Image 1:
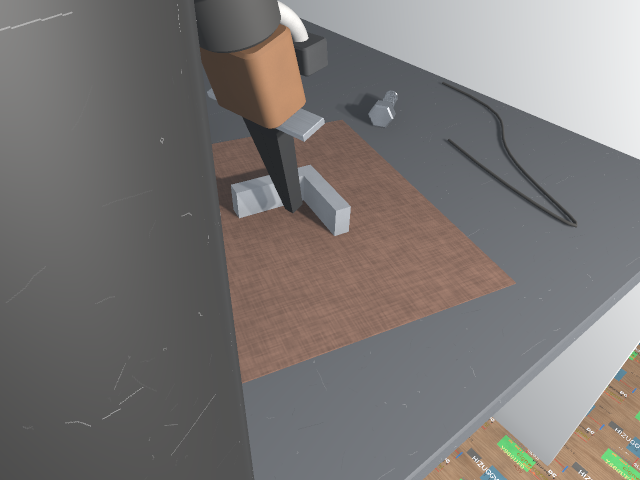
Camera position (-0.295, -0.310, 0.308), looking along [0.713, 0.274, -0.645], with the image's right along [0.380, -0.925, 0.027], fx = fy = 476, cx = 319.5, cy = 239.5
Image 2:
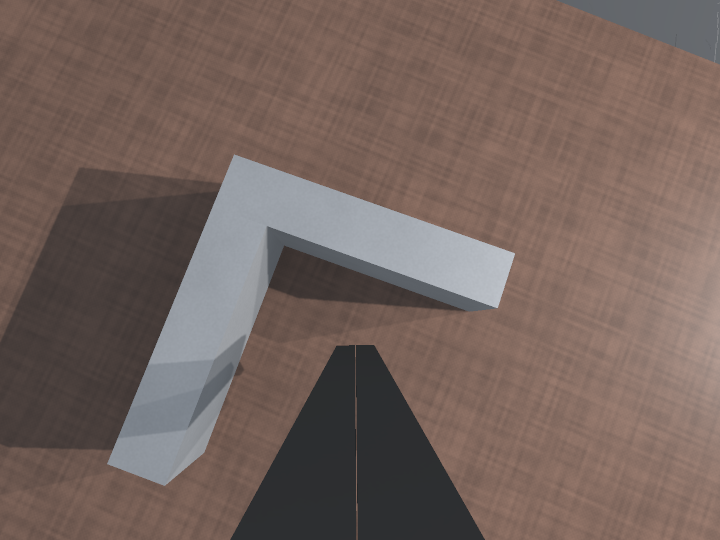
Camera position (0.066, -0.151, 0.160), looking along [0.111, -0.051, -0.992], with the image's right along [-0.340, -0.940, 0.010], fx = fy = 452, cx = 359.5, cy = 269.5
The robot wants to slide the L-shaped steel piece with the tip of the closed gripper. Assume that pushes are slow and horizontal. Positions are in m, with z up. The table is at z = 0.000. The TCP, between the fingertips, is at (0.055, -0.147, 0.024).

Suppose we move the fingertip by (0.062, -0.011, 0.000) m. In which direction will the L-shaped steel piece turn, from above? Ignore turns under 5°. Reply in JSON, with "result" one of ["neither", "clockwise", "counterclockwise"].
{"result": "counterclockwise"}

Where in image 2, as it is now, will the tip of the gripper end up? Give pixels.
(321, 164)

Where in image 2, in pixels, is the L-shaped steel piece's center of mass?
(291, 285)

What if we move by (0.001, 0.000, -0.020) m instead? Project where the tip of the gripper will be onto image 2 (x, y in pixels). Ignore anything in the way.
(356, 358)
